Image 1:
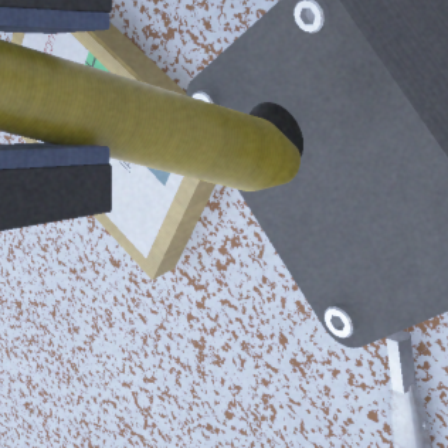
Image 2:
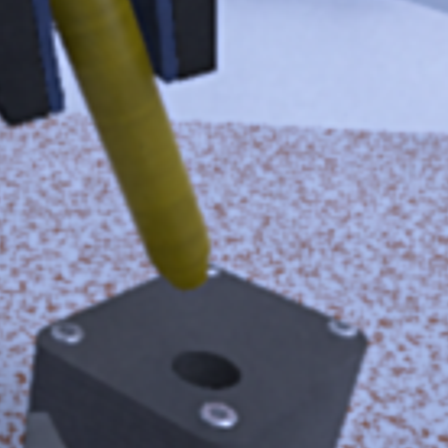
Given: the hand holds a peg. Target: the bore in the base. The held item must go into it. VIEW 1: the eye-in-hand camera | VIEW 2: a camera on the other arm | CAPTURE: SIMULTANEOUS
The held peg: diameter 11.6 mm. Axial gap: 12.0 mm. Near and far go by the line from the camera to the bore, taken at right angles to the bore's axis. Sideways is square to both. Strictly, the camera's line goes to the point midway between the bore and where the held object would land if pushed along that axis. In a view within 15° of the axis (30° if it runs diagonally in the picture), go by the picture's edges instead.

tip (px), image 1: [283, 163]
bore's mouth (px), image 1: [274, 135]
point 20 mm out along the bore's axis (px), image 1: [196, 173]
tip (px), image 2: [189, 278]
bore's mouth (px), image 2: [206, 369]
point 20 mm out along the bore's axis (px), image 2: [228, 267]
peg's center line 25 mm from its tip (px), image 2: [148, 165]
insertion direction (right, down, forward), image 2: [-0.13, 0.90, 0.43]
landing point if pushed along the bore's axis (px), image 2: [178, 335]
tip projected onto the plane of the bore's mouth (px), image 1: [329, 139]
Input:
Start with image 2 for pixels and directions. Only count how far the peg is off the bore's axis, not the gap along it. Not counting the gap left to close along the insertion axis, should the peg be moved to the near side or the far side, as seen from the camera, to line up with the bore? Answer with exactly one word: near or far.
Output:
near
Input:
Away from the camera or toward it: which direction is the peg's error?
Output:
Away from the camera.
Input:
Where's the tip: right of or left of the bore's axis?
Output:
left
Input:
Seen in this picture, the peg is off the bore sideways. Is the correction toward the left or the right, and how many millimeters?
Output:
Toward the right, 6.1 mm
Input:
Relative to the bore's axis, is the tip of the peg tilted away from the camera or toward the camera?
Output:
away
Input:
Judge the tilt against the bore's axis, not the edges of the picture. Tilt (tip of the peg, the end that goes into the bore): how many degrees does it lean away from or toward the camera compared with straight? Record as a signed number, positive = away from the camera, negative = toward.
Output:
18°
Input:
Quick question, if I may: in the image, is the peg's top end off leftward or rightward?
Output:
It is off 24° leftward.
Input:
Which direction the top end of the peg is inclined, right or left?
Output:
It is inclined to the left.
